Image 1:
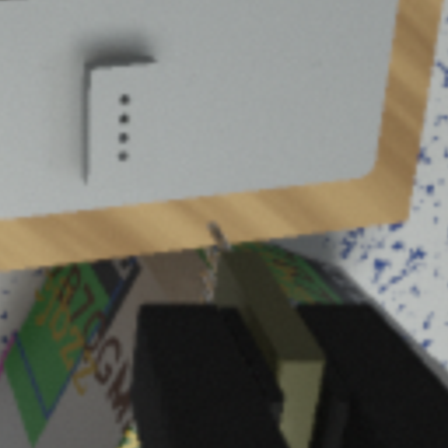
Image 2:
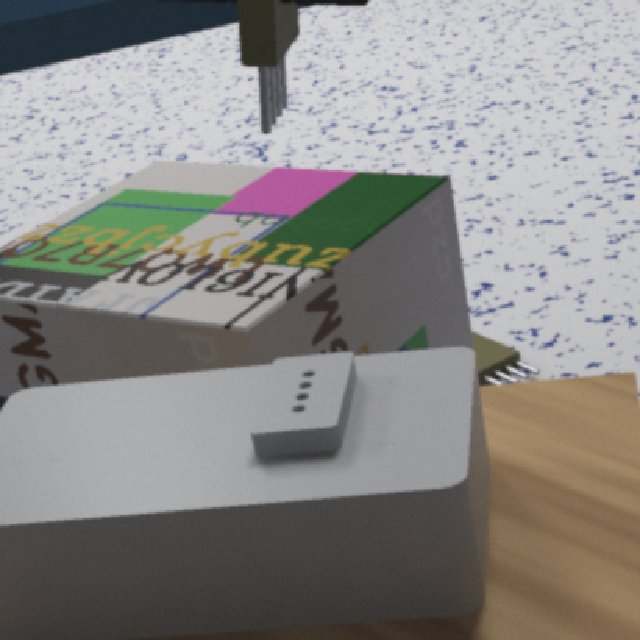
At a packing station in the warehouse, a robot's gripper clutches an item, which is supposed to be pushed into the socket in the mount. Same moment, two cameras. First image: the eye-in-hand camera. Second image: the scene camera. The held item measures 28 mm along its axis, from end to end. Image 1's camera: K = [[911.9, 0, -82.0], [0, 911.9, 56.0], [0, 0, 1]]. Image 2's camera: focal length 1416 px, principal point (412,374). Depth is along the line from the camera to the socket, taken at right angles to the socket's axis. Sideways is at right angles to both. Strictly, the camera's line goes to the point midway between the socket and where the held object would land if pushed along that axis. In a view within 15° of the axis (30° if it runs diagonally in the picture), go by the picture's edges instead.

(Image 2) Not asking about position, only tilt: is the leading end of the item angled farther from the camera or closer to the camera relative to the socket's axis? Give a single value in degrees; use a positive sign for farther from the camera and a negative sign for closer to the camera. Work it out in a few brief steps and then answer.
If it were straight, the item would be seen about 74° from end-on
It's seen about 72° from end-on
Its tail end leans 74 - 72 = 2° closer to the camera, so its leading end points farther from the camera
=> 2
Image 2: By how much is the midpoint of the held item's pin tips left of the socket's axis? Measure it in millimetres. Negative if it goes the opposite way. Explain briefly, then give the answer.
Leading end at (274,119), socket at (303,390)
Gap along the axis ≈ 39.6 mm
Pushed straight in, it lands at (325,387)
Its miss has a component of 22.4 px right
Scale that way ≈ 7.03 px/mm
Offset = 22.4 / 7.03 = 3.2 mm
=> -3.2
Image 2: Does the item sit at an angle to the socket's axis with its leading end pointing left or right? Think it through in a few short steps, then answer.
Leading end at (274,119)
10 mm back along its center line: (271,43)
If it were straight, that would be at (260,43)
The difference has a component of 10.6 px right
At about 7.9 px/mm, that's 10.6 / 7.9 = 1.3 mm
Its tail end leans asin(1.3 / 10) = 7° that way, so its leading end points left
=> left
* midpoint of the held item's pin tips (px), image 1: (207,262)
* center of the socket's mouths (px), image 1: (124,128)
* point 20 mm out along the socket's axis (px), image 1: (170,184)
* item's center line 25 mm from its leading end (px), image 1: (280,397)
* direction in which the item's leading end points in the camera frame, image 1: [0.00, -0.34, 0.94]
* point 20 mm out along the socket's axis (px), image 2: (278,262)
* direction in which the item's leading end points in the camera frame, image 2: [0.00, 0.88, 0.47]
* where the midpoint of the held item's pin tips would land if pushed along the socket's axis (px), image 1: (105,133)
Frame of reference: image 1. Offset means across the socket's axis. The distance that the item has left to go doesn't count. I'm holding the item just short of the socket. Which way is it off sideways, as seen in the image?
Left.
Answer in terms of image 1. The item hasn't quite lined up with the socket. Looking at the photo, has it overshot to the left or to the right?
It has overshot to the left.
